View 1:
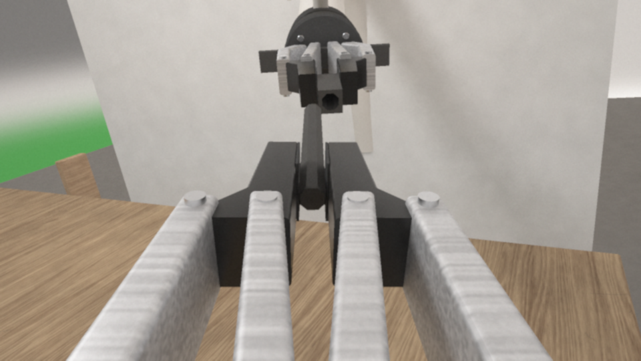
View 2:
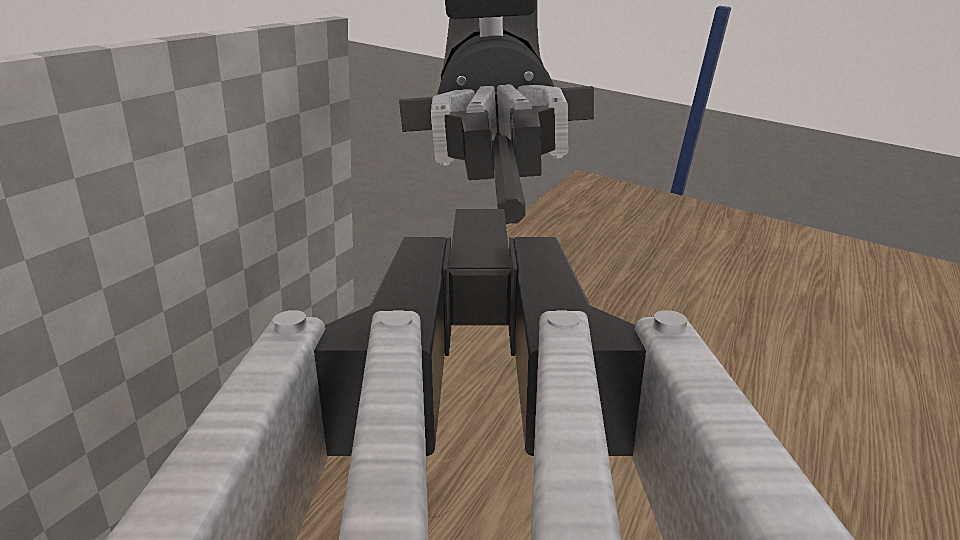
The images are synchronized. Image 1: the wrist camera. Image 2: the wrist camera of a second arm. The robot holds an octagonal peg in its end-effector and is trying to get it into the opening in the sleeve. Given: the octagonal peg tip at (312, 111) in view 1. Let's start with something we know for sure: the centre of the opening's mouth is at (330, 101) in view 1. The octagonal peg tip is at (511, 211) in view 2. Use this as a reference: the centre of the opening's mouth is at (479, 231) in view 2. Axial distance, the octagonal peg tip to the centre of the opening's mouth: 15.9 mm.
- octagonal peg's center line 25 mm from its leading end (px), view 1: (312, 130)
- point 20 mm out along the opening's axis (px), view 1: (332, 113)
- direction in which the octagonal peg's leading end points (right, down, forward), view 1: [-0.02, -0.44, 0.90]
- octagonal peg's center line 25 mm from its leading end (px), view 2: (508, 185)
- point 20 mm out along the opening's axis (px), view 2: (479, 207)
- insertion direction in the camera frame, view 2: [0.00, 0.40, -0.92]
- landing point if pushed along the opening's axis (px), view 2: (514, 231)
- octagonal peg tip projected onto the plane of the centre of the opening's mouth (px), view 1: (312, 102)

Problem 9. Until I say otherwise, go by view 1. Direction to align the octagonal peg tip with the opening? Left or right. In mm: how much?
8.6 mm right
